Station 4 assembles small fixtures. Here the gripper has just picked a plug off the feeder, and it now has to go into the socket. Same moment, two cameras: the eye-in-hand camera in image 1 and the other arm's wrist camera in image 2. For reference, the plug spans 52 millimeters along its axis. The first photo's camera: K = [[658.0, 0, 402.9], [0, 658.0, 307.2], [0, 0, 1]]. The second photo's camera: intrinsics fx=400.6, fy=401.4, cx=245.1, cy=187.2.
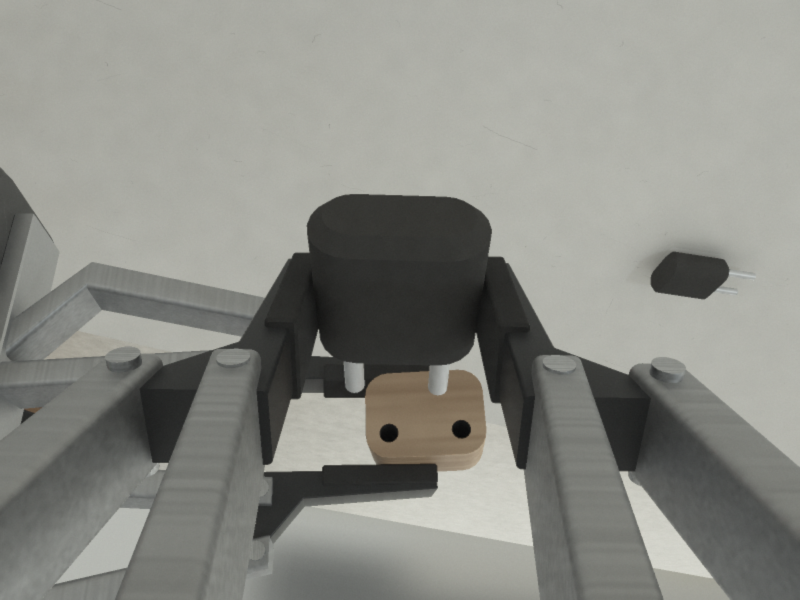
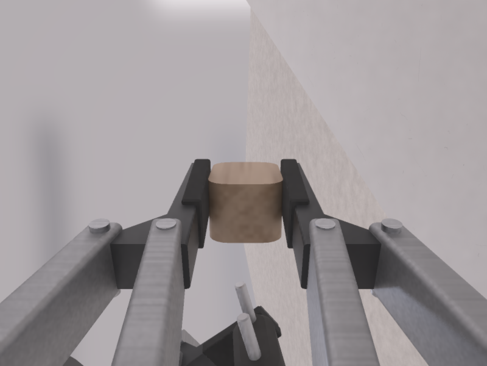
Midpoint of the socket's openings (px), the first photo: (425, 431)
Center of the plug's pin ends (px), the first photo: (396, 387)
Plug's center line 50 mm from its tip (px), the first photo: (399, 223)
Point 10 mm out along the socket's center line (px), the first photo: (424, 420)
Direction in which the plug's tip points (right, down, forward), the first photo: [-0.02, 0.66, 0.75]
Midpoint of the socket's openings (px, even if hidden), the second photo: (230, 225)
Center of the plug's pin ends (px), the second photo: (241, 299)
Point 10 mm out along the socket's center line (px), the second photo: (231, 251)
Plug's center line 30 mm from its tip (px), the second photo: (261, 364)
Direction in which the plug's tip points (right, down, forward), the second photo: [-0.25, -0.91, -0.34]
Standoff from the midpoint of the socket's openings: 25.3 mm
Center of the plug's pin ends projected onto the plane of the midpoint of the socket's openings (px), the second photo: (240, 231)
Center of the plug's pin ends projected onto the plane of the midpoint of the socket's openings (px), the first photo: (402, 419)
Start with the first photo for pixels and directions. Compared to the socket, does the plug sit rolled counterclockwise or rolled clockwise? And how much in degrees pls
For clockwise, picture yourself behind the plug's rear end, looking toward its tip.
Clockwise, 3.2 degrees
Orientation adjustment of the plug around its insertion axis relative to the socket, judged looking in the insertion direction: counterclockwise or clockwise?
counterclockwise
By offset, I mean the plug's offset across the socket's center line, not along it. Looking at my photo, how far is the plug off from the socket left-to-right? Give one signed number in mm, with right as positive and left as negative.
-5.5 mm
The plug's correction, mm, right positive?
5.5 mm
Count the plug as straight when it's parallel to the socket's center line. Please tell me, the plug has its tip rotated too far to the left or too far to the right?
Too far to the left.
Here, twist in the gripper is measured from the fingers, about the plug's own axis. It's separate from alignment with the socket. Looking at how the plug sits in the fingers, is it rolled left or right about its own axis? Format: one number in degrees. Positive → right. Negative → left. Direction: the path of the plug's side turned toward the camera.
-0.8
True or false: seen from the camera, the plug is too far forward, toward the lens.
False
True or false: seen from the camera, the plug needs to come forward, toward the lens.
True
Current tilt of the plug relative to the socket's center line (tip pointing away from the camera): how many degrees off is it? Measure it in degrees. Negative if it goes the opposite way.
-14.1
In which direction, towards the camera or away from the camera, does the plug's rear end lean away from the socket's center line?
Away
